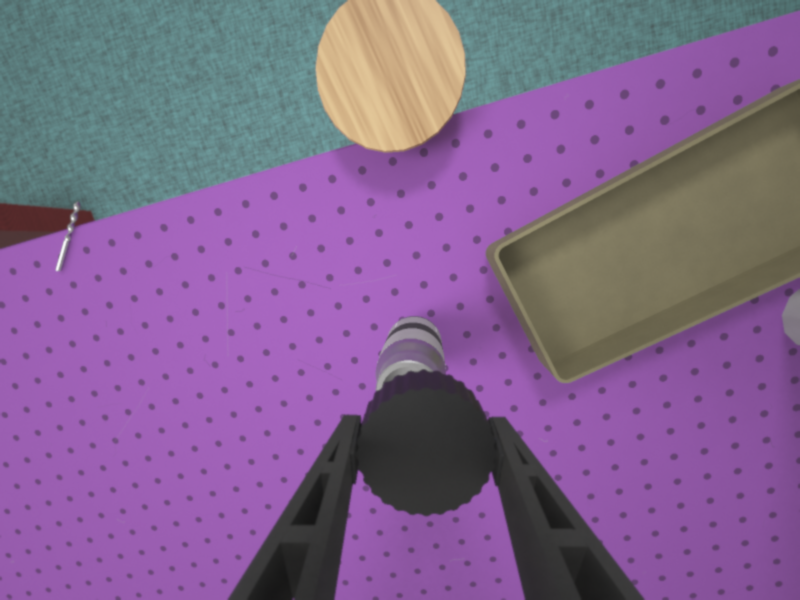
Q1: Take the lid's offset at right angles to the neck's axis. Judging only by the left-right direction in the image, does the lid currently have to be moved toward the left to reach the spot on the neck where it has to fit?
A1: Yes
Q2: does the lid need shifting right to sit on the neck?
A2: no
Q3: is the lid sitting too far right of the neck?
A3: yes
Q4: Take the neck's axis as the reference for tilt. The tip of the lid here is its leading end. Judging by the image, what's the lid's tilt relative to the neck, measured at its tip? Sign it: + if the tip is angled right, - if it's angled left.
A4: -3°
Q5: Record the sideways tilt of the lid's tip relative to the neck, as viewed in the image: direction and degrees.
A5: Left, 3°
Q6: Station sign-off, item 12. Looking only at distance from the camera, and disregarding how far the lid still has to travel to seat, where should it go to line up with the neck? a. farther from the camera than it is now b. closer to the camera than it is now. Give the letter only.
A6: a
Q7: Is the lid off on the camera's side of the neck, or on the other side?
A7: the camera's side
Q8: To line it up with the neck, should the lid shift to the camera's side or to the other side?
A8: the other side
